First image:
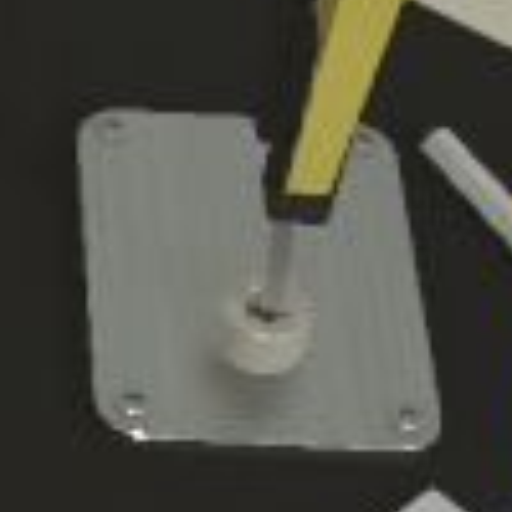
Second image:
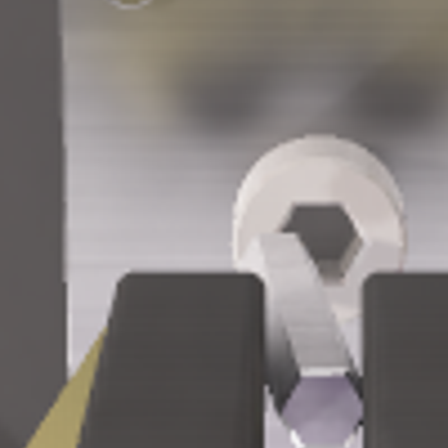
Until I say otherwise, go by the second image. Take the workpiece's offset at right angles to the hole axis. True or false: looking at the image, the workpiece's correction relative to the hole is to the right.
True
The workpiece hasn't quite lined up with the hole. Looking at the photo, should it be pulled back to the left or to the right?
It should be pulled back to the right.
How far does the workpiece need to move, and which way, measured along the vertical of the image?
0.8 mm toward the top
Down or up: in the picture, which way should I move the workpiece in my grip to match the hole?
up
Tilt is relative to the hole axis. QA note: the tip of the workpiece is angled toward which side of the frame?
Left
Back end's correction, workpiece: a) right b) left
b
